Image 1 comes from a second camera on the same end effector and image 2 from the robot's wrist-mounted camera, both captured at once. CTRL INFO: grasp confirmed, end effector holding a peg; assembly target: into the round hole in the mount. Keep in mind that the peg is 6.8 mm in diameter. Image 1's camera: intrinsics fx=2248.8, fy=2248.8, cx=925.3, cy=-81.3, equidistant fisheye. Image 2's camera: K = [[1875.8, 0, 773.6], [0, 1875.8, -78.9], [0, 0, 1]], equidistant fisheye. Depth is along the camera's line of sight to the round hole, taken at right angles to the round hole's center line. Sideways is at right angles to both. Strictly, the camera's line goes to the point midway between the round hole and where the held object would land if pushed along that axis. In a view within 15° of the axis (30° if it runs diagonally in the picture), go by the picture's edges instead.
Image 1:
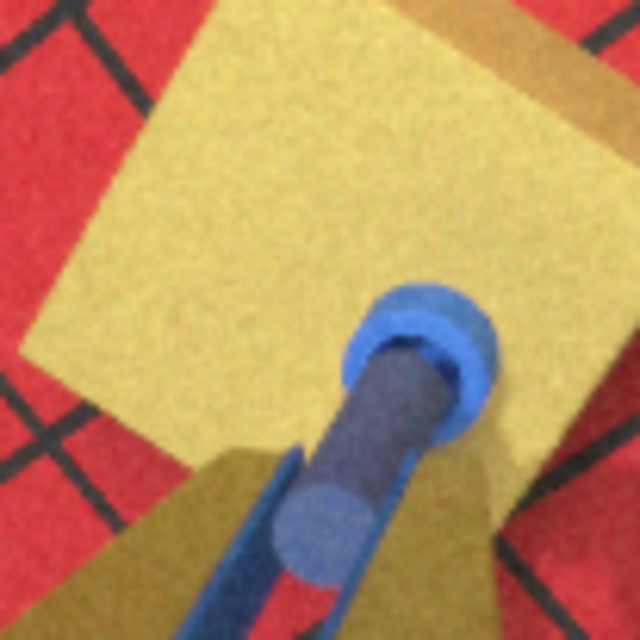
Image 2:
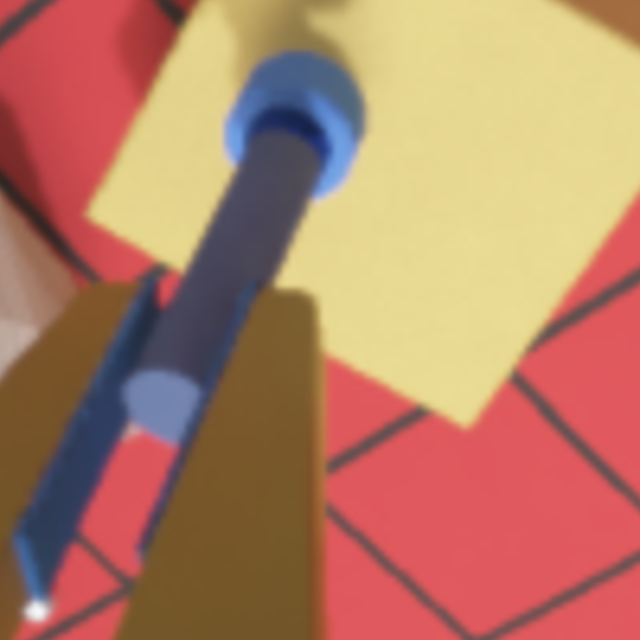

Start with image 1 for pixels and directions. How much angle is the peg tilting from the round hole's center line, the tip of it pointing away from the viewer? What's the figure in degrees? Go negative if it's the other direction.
+6
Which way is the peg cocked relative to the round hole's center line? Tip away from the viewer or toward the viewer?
Away
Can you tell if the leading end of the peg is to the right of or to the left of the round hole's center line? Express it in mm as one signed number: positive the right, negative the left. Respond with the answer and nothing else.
0
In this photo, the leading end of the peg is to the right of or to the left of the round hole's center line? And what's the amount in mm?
0 mm
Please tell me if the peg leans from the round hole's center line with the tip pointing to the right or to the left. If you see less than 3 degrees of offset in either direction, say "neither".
neither
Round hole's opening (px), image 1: (413, 380)
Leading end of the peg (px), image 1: (401, 394)
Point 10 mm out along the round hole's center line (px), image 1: (385, 434)
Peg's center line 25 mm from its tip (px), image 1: (339, 511)
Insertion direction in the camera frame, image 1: [-0.02, -0.18, 0.98]
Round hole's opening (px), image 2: (287, 146)
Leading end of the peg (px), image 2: (282, 165)
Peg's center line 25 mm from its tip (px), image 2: (188, 366)
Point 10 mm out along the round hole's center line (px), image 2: (258, 207)
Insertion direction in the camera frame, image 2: [0.00, -0.37, 0.93]
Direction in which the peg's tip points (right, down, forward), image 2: [0.05, -0.46, 0.89]
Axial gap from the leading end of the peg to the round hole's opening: 3 mm
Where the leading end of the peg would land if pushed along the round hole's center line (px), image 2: (290, 147)
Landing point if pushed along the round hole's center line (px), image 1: (409, 379)
